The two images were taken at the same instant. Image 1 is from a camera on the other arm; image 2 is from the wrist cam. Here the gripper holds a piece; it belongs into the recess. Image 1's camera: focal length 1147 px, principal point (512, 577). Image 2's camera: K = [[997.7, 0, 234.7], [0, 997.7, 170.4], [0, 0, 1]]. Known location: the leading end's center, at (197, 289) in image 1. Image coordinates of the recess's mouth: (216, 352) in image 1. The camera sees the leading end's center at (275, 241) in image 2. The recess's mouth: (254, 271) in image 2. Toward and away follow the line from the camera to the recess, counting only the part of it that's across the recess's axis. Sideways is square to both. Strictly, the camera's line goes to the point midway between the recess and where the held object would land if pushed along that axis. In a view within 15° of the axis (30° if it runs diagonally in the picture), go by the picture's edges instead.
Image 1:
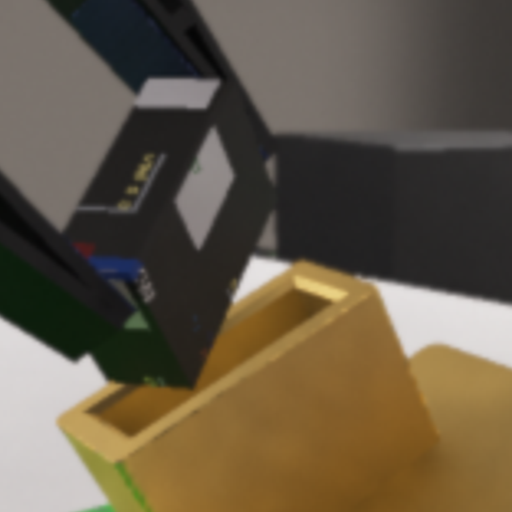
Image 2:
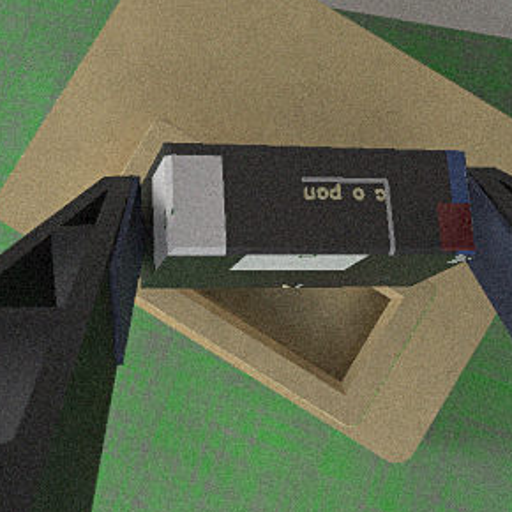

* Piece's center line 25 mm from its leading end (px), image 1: (148, 185)
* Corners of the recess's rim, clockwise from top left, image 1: (92, 409), (291, 279), (338, 295), (130, 434)
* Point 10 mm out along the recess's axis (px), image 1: (194, 310)
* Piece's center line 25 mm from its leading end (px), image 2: (319, 204)
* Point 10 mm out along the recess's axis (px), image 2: (256, 273)
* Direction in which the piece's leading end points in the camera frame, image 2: [-0.24, 0.30, 0.92]
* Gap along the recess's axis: 16 mm
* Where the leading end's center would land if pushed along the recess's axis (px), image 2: (271, 240)
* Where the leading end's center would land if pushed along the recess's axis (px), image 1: (234, 358)
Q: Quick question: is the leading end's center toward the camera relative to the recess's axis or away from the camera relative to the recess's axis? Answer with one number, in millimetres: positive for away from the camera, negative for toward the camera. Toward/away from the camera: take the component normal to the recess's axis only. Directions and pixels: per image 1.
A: -7
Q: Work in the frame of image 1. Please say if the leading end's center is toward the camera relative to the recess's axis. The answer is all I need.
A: Yes
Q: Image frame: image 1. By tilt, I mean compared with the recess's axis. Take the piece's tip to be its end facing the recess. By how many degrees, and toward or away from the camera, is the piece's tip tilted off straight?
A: 19 degrees, away from the camera.
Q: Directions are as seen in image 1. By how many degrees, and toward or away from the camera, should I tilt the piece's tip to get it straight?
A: 19 degrees, toward the camera.
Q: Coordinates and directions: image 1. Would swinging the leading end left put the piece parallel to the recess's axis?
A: No
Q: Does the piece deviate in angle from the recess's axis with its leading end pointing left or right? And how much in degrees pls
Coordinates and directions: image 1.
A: Left, 2 deg
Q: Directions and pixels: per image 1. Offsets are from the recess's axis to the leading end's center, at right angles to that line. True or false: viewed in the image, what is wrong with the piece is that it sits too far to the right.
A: True
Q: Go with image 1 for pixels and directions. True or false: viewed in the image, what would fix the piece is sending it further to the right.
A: False
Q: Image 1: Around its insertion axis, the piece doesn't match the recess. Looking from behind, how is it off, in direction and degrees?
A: Counter-clockwise by 33°
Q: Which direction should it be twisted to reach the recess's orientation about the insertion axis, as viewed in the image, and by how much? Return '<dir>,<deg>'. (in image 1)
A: clockwise,33
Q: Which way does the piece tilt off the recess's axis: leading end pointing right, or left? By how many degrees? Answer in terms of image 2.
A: Left, 14 deg
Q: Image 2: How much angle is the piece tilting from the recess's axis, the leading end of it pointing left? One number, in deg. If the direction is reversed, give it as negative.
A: 14
